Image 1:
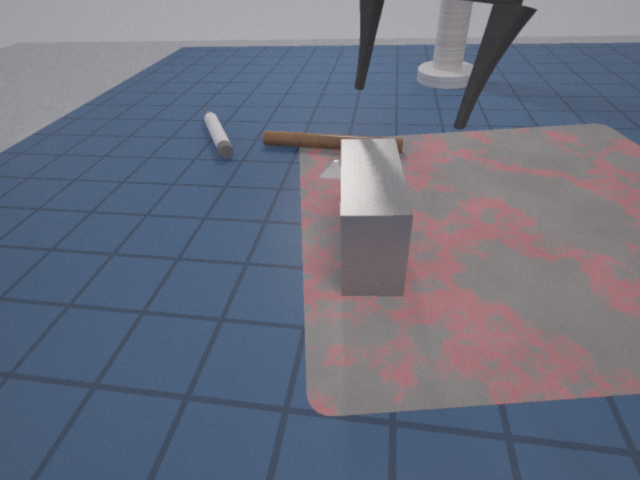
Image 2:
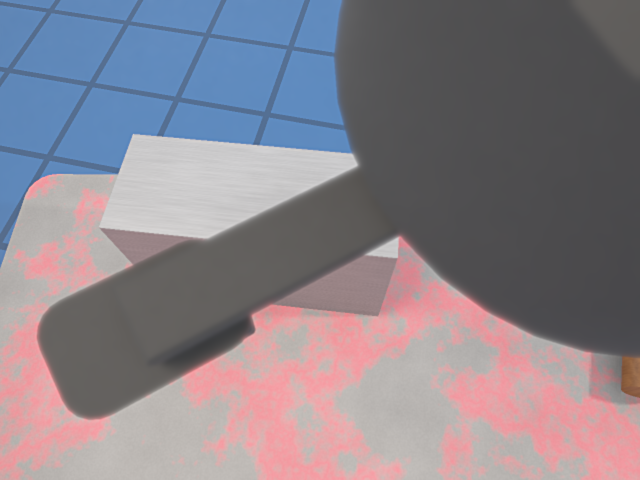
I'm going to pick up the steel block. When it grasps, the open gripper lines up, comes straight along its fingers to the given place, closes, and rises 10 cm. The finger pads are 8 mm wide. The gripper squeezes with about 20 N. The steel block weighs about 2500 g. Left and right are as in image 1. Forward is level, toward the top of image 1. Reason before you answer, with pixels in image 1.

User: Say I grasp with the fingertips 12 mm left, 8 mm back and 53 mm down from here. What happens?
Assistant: Open fingertips: (347, 152) and (430, 201)
Their height above the table: 41 mm
Way in: clear.
The fingers overlap it by 29 mm from their tips.
They meet a corner or a slope.
That's too steep for friction to hold.
Answer: It slips out of the fingers as they lift.
